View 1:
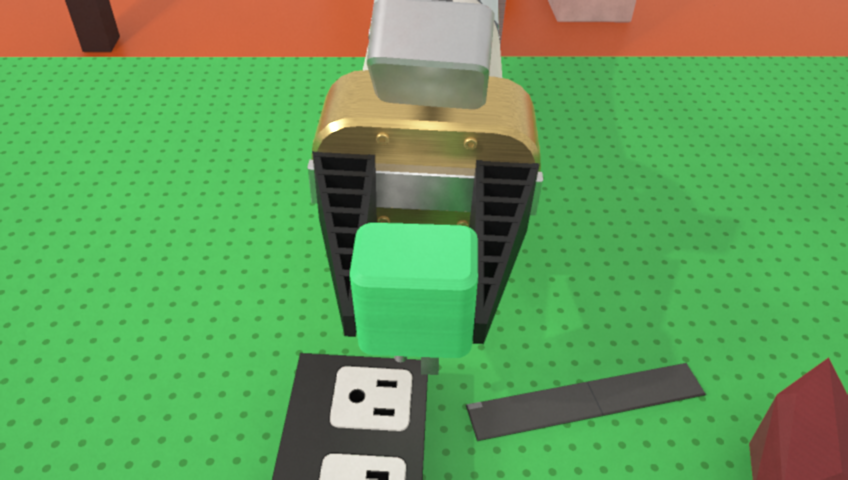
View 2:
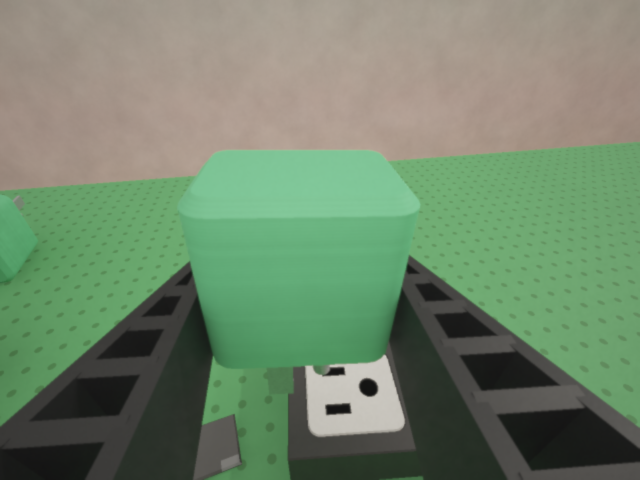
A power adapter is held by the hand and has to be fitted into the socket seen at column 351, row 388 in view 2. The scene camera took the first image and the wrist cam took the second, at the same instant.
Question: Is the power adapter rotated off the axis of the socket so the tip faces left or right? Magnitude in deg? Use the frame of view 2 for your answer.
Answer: Left, 1 degree
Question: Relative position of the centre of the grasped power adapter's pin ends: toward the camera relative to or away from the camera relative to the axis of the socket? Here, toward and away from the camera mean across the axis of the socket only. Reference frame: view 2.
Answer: Toward
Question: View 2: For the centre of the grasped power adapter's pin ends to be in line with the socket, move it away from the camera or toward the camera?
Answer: Away
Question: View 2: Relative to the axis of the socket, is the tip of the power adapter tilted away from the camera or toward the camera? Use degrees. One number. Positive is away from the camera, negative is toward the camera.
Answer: -3
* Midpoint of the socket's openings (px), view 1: x=372, y=396
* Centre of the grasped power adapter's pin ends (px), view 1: x=416, y=358
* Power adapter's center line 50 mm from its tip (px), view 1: x=415, y=268
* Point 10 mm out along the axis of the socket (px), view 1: x=371, y=381
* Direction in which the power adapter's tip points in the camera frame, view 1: [0.00, 0.69, 0.72]
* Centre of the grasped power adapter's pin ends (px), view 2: x=300, y=369
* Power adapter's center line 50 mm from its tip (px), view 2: x=299, y=211
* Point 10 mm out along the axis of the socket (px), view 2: x=353, y=371
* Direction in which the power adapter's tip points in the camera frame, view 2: [-0.02, 0.84, 0.54]
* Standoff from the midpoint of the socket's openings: 20.2 mm
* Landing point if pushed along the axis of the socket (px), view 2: x=302, y=405
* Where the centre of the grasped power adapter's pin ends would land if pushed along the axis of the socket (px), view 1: x=415, y=389
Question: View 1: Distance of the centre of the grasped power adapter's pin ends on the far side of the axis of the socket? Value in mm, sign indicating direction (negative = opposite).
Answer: 3.1
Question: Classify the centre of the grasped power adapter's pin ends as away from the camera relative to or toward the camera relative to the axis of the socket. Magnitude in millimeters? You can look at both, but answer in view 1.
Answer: Away, 3.1 mm
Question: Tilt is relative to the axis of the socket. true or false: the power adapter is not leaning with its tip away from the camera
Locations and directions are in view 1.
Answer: false
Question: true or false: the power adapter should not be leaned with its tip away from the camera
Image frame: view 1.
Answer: true
